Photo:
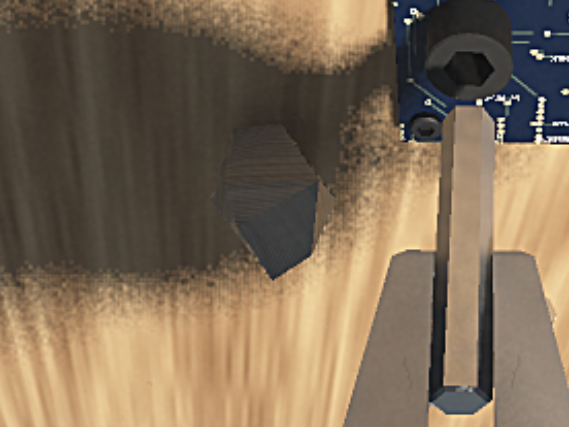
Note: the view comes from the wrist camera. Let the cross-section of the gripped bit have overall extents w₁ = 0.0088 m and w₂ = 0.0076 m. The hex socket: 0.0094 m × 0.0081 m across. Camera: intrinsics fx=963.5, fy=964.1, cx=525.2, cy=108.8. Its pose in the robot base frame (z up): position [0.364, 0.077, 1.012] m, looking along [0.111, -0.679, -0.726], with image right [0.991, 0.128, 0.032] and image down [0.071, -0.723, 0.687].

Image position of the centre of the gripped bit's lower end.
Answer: (468, 119)
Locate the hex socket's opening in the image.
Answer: (469, 69)
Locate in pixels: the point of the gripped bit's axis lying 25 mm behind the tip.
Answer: (465, 240)
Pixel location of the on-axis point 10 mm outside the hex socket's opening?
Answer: (468, 107)
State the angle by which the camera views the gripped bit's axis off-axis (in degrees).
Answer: 47.5
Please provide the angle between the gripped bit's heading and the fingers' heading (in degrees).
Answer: 5.0
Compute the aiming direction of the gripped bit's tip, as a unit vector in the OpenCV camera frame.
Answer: [-0.02, -0.73, 0.68]
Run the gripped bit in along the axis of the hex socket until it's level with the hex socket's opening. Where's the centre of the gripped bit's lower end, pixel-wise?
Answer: (469, 68)
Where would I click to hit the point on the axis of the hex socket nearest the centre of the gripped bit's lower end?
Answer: (468, 119)
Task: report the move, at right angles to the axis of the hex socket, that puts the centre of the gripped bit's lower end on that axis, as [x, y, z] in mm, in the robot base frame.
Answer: [-0.1, -0.1, 0.0]
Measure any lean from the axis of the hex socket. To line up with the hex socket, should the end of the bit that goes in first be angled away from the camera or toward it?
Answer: away
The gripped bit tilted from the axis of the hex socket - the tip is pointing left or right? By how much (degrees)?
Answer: 0.7 degrees right
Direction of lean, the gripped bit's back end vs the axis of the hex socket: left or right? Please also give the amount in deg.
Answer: 0.7 degrees left
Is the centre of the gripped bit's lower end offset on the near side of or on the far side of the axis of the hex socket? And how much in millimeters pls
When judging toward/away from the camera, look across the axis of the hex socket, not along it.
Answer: 0.1 mm to the near side
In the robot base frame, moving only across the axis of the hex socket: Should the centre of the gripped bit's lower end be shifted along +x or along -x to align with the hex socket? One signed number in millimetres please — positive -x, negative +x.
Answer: 0.1
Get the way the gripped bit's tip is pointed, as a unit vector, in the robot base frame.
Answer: [0.01, 0.06, -1.00]
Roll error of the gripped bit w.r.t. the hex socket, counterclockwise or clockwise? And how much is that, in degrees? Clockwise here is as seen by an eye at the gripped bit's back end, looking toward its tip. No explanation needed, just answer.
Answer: 0.0 degrees
